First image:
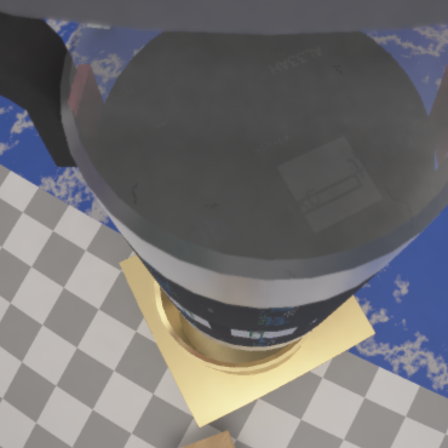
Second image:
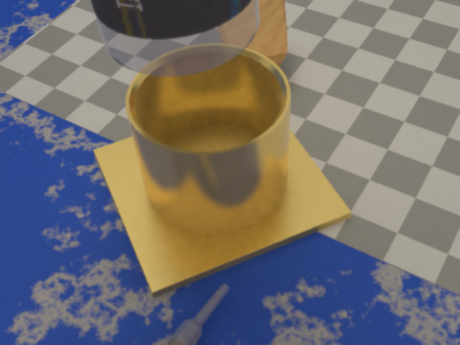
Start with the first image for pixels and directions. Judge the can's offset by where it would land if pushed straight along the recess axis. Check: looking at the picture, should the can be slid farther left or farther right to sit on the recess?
Farther left
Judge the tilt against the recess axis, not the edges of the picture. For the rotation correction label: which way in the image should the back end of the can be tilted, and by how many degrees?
Left, 3°
